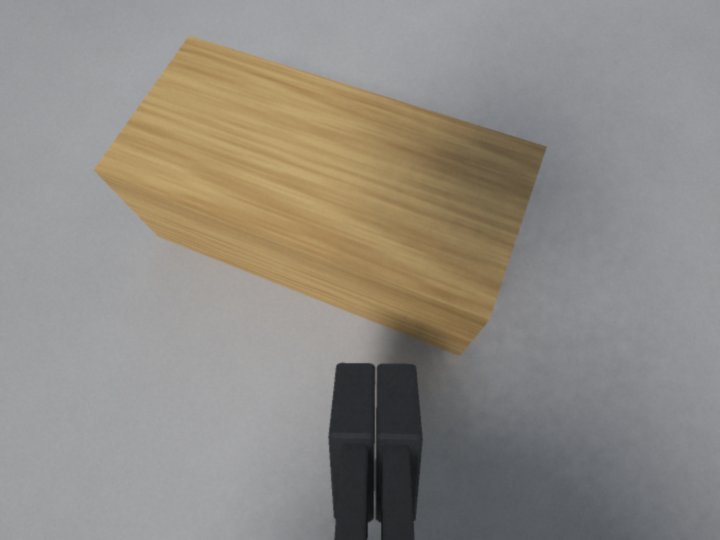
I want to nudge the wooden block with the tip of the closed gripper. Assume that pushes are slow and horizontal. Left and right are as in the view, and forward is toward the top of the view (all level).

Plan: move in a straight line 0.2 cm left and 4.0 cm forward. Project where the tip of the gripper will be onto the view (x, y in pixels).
(364, 200)

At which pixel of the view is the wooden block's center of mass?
(326, 197)

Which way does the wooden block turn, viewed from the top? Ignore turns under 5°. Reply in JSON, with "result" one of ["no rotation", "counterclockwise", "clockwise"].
{"result": "counterclockwise"}

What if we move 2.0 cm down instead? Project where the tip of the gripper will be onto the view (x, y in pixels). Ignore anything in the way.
(375, 416)

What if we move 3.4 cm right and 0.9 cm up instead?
(600, 399)
